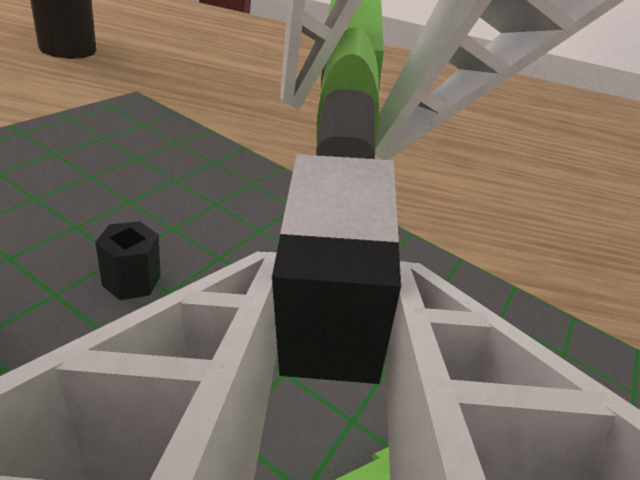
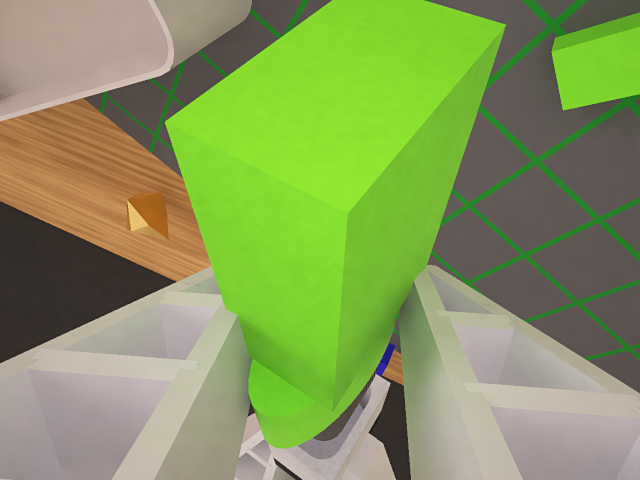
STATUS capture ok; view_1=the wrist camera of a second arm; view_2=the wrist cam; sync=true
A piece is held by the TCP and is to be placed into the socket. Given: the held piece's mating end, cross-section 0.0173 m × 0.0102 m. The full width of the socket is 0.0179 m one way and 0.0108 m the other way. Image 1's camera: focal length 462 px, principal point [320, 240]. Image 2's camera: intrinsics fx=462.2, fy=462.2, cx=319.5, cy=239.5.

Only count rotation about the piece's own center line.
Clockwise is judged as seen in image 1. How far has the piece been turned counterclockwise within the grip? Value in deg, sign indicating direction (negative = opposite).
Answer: 30

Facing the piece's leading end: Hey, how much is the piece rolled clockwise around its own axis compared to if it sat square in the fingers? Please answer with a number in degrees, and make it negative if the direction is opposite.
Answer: -30

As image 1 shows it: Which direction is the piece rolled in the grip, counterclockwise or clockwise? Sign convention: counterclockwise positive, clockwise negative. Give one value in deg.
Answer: 30

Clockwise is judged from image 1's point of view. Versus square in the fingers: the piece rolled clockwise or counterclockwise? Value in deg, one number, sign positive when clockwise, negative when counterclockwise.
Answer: -30
